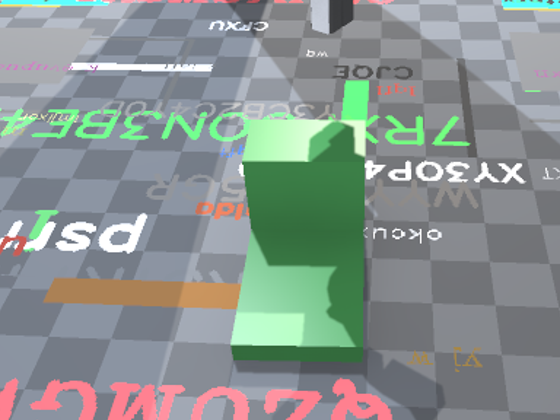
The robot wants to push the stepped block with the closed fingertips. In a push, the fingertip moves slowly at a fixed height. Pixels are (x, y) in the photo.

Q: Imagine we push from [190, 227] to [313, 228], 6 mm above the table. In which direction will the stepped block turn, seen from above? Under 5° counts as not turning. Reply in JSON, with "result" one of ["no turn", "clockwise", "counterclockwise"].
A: {"result": "clockwise"}
